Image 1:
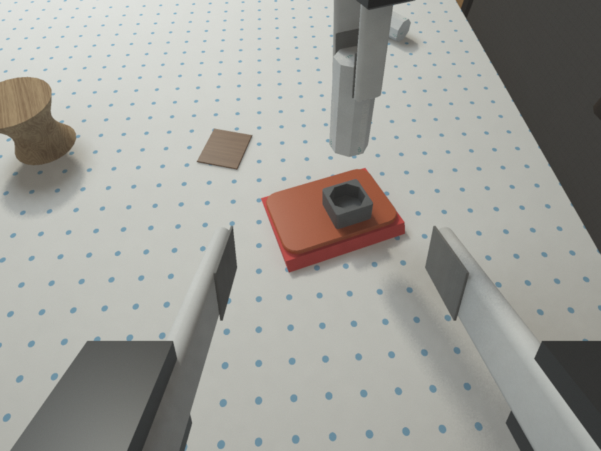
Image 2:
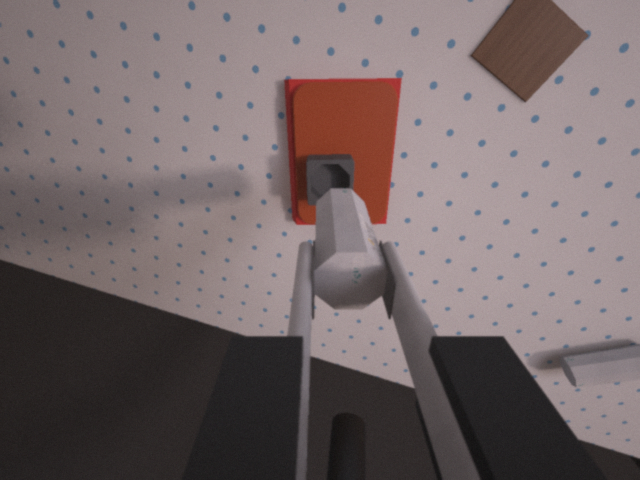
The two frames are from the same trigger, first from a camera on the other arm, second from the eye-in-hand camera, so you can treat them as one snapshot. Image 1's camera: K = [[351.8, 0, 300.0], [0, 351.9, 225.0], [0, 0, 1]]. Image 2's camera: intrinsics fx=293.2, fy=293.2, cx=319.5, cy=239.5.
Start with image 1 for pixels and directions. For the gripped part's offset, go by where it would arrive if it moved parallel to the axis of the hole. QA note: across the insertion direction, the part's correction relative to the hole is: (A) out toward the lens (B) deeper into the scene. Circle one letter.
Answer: A

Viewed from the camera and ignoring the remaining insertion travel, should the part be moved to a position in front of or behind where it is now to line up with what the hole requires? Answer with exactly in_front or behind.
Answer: in_front

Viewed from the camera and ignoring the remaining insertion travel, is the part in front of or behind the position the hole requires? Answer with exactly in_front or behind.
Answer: behind

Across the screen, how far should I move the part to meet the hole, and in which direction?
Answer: 2 mm to the right

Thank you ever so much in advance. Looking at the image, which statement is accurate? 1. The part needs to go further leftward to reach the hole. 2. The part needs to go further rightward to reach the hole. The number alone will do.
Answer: 2
